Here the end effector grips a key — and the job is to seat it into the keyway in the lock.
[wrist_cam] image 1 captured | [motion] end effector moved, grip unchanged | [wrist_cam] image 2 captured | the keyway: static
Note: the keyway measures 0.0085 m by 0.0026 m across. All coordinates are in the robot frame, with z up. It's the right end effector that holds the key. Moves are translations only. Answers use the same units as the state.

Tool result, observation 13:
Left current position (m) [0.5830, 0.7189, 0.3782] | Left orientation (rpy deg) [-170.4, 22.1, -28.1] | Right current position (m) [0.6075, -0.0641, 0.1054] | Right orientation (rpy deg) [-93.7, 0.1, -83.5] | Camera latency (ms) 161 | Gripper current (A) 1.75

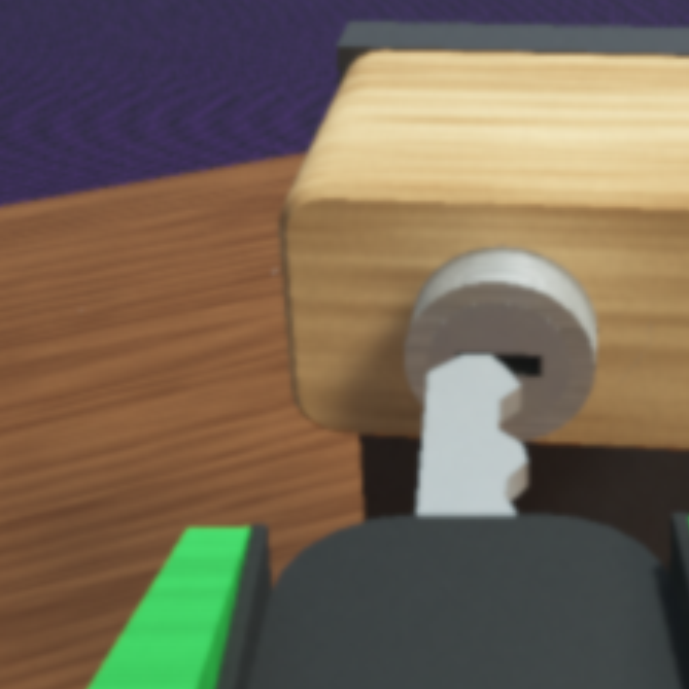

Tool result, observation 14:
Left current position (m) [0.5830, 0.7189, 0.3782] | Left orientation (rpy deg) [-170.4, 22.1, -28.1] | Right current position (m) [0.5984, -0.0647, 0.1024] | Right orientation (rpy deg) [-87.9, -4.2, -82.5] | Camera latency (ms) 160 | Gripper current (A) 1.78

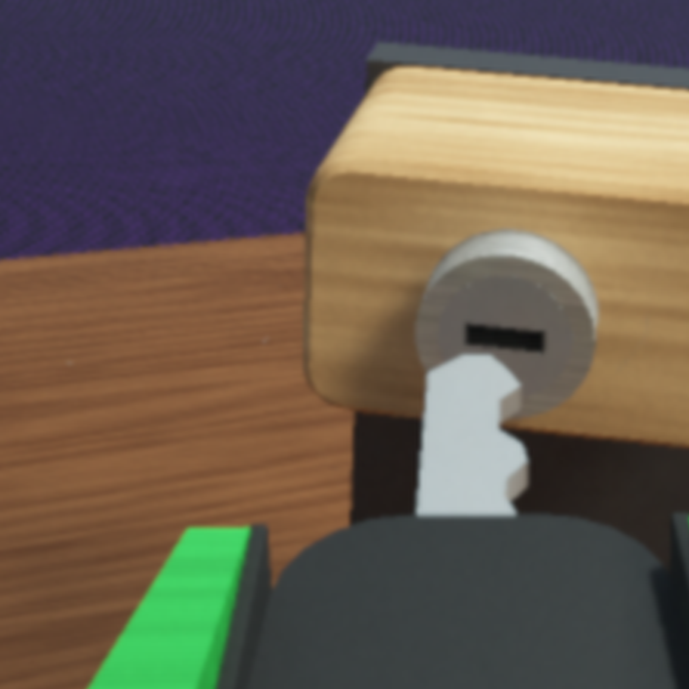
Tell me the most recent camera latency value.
160 ms
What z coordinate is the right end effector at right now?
0.1024
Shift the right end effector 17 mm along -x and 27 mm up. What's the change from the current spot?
[-0.0170, 0.0000, 0.0270]
